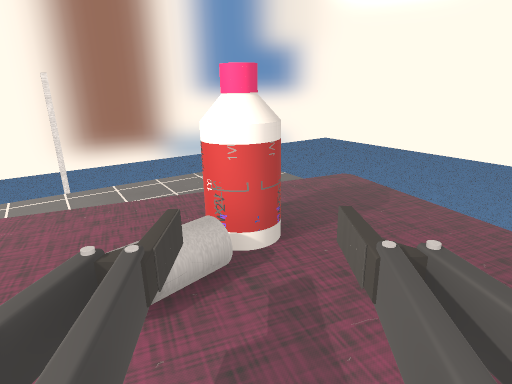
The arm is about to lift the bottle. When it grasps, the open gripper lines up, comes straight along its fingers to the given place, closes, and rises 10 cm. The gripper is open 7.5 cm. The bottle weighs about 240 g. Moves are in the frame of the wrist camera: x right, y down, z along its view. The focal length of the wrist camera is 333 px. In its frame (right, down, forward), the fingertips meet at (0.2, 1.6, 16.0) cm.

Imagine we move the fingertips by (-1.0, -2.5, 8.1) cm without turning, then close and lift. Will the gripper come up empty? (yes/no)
yes

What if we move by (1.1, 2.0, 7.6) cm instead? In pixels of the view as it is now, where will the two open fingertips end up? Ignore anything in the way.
(221, 243) and (327, 242)

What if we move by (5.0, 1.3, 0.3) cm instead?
(285, 252) and (439, 249)
